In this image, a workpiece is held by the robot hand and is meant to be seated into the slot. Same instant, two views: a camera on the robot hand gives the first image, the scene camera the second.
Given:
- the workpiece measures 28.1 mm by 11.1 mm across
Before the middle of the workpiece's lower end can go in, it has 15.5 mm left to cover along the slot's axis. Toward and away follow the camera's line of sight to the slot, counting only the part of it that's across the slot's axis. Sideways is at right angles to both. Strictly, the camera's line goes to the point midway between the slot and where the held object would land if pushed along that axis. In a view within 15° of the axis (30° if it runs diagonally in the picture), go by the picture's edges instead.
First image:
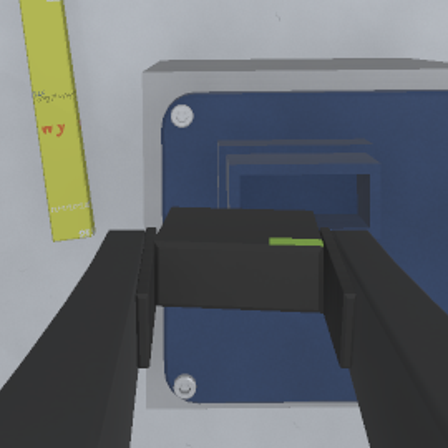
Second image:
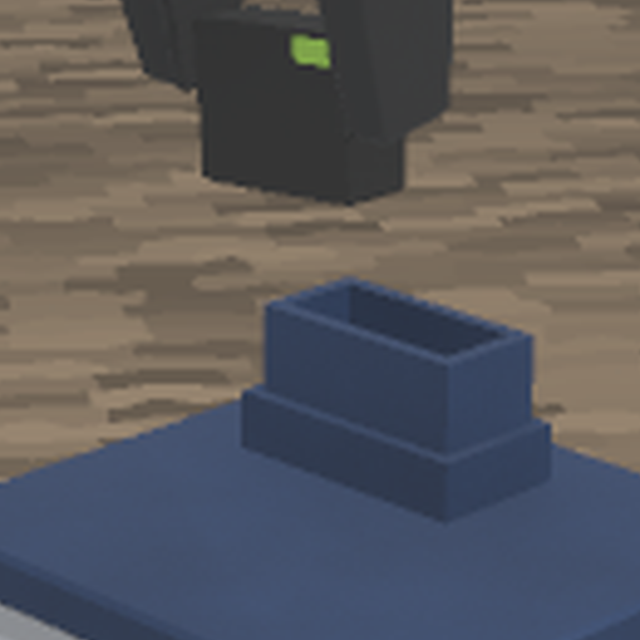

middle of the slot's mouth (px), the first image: (305, 201)
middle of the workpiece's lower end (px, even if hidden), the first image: (241, 234)
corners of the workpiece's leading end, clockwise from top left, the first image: (176, 210), (307, 213), (307, 260), (176, 255)
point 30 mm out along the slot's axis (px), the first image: (333, 246)
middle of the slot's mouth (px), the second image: (397, 319)
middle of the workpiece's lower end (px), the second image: (304, 187)
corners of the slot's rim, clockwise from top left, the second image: (287, 303), (350, 283), (509, 335), (447, 356)
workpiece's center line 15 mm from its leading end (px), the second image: (297, 77)
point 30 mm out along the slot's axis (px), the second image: (401, 102)
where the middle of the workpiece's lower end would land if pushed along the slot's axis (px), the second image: (303, 296)
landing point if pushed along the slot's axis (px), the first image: (236, 212)
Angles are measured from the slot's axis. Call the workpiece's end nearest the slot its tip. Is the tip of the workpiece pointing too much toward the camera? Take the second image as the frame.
Yes
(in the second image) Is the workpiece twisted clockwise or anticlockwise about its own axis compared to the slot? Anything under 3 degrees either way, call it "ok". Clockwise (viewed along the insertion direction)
ok
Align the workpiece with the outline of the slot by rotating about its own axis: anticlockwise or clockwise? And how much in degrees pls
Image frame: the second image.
anticlockwise, 1 degree
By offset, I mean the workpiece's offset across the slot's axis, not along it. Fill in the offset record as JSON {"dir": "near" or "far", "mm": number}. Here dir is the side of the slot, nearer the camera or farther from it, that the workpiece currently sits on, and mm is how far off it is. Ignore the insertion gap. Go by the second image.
{"dir": "far", "mm": 9}
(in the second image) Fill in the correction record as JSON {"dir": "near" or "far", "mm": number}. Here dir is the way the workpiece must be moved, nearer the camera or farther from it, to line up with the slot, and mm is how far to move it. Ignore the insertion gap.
{"dir": "near", "mm": 9}
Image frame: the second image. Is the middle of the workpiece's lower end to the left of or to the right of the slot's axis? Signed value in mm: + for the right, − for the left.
-13
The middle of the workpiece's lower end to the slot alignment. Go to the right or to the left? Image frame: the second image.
right
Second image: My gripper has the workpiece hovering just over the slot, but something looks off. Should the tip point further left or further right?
Further left.
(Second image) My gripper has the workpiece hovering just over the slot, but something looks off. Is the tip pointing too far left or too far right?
Too far right.
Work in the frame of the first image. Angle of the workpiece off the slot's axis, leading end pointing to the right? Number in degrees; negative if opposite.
+5
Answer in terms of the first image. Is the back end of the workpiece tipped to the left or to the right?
left
